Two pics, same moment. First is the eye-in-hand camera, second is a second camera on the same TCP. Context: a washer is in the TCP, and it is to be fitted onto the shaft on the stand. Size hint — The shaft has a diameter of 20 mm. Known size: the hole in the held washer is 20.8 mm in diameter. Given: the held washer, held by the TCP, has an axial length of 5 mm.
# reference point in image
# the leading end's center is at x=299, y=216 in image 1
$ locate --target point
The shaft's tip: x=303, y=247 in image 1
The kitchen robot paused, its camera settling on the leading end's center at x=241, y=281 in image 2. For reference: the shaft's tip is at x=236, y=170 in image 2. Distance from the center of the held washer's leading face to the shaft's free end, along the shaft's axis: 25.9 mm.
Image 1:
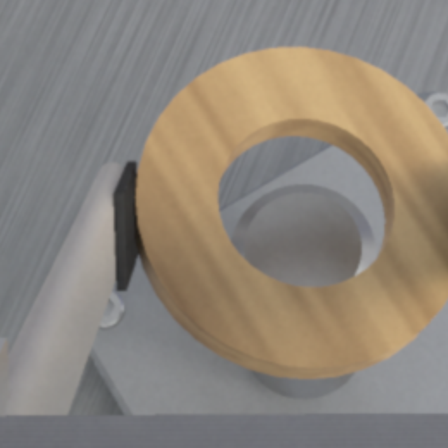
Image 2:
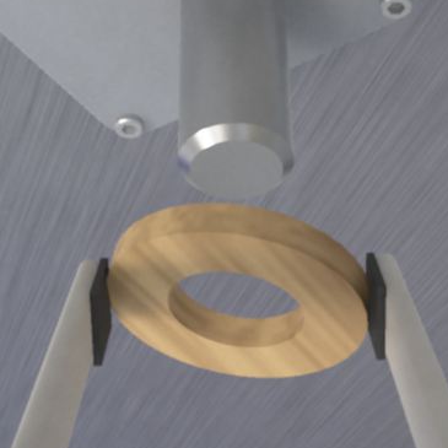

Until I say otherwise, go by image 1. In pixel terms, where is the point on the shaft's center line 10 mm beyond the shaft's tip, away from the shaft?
x=302, y=222
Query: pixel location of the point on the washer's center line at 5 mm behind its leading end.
x=306, y=202
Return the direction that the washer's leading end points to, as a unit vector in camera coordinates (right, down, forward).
[-0.18, 0.37, 0.91]
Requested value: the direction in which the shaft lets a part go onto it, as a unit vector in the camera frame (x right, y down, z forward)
[0.00, 0.38, 0.93]
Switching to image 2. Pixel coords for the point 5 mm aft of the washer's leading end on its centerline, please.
x=235, y=309
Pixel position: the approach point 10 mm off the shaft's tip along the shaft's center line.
x=237, y=217
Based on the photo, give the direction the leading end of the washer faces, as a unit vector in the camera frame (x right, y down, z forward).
[0.16, -0.78, 0.60]
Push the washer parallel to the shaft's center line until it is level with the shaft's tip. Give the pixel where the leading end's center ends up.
x=238, y=151
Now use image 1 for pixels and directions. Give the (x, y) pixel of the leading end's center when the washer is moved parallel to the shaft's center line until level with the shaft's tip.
x=300, y=283
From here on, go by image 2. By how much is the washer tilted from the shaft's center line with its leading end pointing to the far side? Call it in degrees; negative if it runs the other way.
0
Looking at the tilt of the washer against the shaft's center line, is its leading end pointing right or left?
Right
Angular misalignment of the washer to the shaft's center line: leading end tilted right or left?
Right
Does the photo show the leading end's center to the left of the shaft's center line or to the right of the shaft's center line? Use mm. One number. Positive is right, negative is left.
+0.4
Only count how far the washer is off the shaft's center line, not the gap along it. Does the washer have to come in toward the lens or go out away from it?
out
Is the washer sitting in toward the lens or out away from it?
in
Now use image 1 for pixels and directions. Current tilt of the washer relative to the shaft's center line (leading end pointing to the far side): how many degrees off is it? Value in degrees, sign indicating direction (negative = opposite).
0
